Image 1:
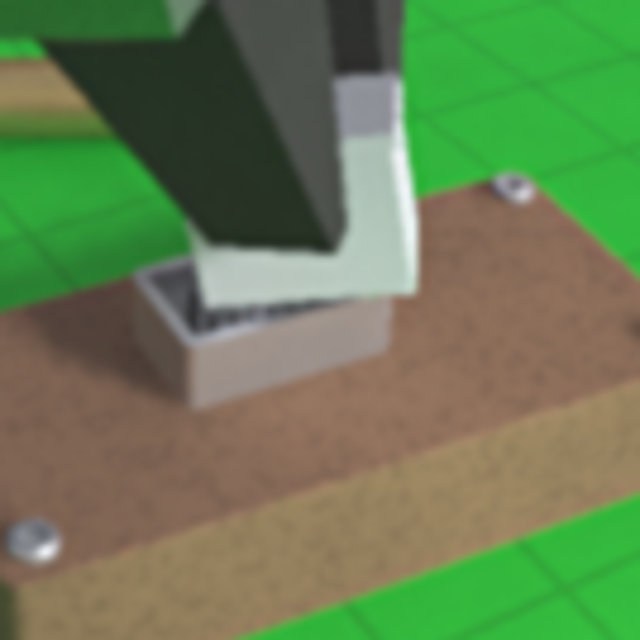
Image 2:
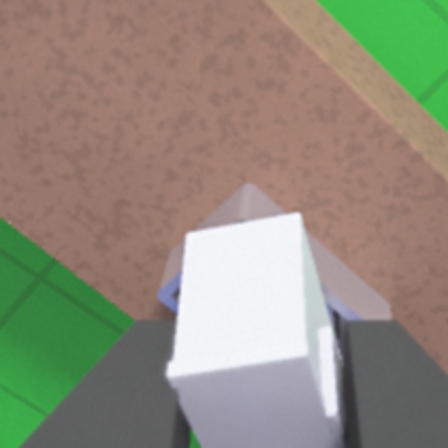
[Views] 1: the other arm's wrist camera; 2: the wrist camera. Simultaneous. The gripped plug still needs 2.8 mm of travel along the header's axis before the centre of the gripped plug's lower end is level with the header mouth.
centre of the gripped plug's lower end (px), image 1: [313, 268]
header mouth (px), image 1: [263, 279]
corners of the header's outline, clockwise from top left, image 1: [145, 275], [325, 226], [380, 284], [195, 337]
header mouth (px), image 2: [277, 323]
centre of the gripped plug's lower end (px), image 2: [268, 296]
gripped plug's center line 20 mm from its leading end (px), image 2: [268, 417]
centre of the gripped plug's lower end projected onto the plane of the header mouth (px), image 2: [269, 284]
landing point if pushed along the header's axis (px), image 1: [312, 284]
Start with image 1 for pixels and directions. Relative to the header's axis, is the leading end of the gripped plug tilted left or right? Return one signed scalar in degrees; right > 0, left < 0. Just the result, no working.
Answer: 11
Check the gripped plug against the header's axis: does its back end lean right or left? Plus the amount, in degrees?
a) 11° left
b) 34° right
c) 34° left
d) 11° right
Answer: a
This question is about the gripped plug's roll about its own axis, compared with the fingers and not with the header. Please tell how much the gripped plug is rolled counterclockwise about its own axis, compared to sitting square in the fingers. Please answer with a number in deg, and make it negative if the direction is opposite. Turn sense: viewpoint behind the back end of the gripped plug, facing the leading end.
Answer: 14
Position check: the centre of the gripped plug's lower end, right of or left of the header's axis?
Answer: right
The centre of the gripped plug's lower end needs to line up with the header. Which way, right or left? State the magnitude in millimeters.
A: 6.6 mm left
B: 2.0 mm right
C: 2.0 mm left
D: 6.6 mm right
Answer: A
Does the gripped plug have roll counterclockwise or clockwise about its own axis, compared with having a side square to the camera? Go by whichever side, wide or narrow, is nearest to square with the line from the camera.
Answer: clockwise
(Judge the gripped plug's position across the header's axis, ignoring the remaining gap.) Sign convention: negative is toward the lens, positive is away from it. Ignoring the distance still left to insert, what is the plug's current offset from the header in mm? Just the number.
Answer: -0.7
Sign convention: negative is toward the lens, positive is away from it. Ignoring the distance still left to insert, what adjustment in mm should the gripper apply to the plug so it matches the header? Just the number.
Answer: 0.7
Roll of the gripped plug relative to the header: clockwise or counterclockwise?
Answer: clockwise
